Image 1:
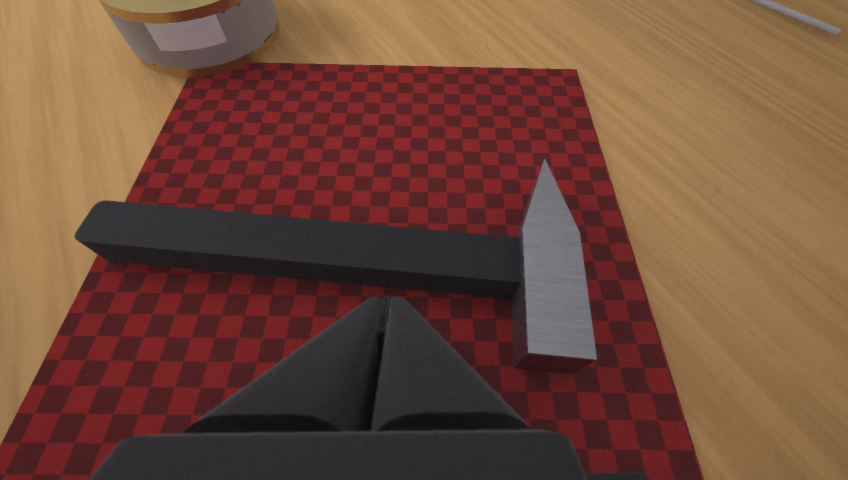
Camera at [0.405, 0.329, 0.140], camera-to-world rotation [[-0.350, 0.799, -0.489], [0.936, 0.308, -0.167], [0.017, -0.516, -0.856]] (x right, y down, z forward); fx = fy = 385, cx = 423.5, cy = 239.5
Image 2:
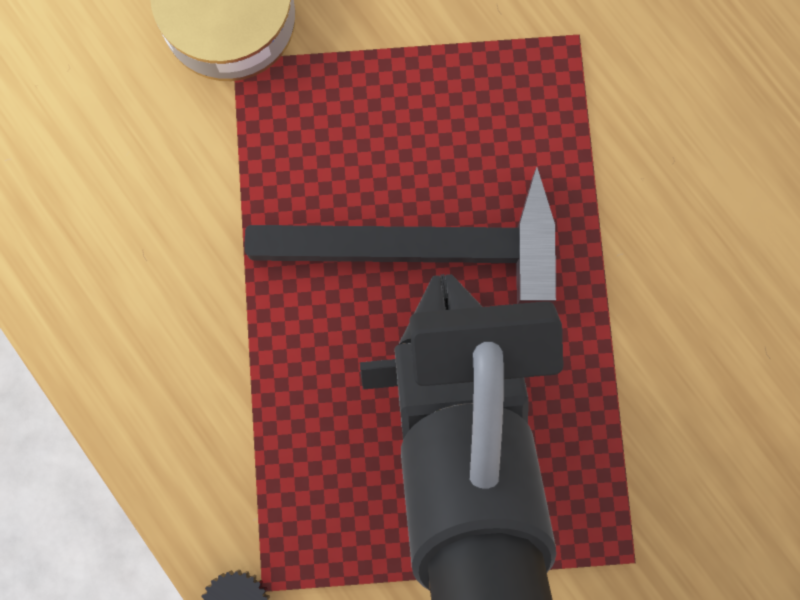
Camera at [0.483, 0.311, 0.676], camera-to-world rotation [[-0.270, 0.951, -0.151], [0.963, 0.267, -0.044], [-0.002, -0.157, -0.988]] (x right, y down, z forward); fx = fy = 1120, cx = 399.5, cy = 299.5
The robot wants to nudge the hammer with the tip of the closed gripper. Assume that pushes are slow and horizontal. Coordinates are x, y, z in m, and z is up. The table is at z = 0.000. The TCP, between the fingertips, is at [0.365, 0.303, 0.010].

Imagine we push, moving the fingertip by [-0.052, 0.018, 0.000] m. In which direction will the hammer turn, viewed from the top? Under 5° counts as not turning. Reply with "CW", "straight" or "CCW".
CW

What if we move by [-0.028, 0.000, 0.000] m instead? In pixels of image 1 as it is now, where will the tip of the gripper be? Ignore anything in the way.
[416, 252]

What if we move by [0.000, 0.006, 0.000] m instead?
[403, 323]

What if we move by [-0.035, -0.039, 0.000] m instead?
[333, 208]

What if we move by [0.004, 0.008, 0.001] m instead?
[405, 334]
